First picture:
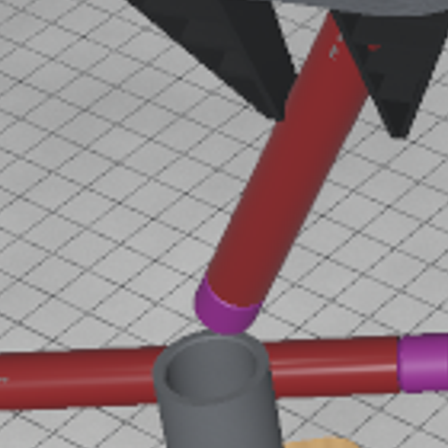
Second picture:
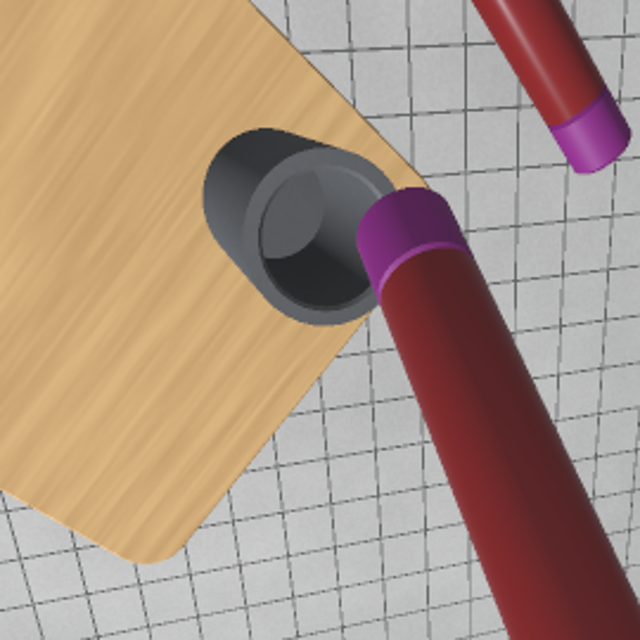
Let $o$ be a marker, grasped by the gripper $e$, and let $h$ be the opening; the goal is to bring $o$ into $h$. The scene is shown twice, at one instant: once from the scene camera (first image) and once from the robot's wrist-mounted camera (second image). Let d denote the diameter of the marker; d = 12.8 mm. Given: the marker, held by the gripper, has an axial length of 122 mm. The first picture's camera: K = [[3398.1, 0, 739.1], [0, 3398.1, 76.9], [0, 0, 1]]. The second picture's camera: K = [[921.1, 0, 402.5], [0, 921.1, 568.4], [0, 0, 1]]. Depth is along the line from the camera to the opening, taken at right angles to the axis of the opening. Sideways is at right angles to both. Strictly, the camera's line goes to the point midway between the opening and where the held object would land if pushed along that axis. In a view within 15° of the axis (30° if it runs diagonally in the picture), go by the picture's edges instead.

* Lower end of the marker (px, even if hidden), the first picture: [224, 308]
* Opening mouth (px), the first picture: [210, 366]
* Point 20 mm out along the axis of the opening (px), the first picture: [195, 288]
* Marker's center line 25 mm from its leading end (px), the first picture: [255, 244]
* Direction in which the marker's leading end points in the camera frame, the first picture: [-0.35, 0.54, 0.77]
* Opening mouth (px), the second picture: [327, 240]
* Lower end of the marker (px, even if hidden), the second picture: [402, 226]
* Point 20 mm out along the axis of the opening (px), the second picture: [369, 268]
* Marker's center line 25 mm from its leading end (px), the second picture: [463, 367]
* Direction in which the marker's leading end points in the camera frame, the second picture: [-0.28, -0.83, 0.48]
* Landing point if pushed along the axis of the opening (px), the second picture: [384, 217]
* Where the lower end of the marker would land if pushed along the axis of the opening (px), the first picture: [229, 339]
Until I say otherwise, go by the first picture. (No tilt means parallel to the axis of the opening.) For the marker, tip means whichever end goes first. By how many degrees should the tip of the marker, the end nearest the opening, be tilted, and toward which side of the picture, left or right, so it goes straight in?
18° to the right
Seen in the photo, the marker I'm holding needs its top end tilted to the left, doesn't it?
Yes
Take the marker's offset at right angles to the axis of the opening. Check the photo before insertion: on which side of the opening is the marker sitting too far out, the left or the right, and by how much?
The right, 4.6 mm
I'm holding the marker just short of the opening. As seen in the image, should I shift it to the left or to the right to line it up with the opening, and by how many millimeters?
To the left, 4.6 mm
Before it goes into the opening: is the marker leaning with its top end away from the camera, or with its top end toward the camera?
toward
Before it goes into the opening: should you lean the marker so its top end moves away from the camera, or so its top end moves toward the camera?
away
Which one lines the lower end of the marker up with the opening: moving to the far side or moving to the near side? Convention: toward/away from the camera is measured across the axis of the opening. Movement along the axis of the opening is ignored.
Near side
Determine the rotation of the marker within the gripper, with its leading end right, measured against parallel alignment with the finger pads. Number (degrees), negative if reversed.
-28
